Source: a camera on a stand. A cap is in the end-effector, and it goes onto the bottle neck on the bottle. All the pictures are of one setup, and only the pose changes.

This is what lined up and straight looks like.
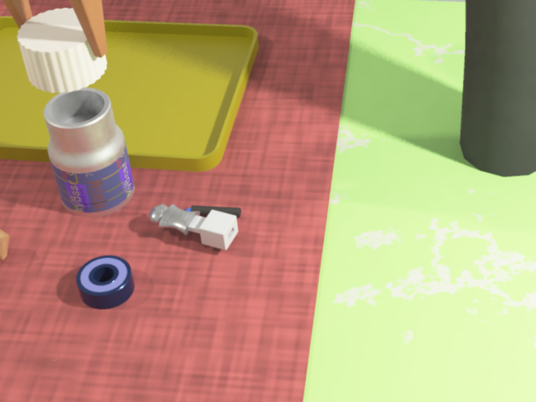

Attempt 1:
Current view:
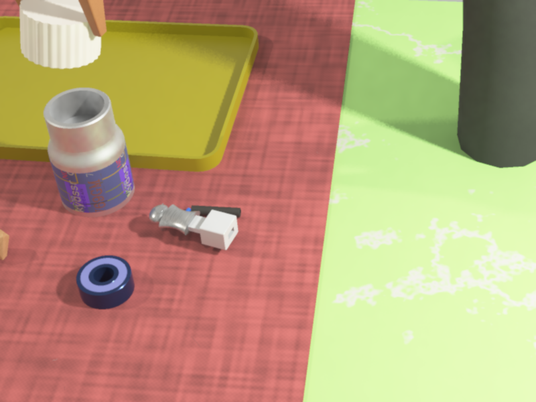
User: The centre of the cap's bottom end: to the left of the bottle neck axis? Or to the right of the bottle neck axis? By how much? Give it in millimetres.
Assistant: Left, 1 mm

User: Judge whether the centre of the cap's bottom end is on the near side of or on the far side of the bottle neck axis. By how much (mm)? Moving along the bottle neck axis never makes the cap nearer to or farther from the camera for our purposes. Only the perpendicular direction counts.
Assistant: Far side, 12 mm

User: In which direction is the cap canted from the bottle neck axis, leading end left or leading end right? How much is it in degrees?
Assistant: Left, 12.2°
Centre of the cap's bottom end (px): [60, 49]
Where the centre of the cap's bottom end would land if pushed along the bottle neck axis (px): [72, 95]
